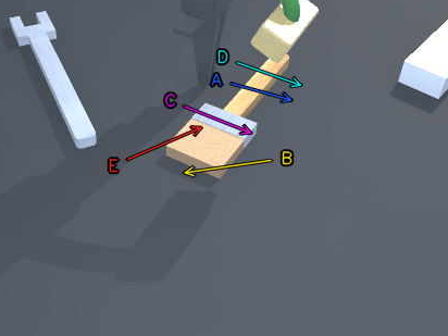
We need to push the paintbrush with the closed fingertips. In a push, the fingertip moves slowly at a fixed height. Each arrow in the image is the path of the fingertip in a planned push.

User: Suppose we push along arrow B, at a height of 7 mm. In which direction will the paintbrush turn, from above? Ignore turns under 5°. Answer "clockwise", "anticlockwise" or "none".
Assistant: clockwise

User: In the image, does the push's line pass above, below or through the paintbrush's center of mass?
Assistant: Below it

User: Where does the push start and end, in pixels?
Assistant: From (271, 160) to (185, 172)
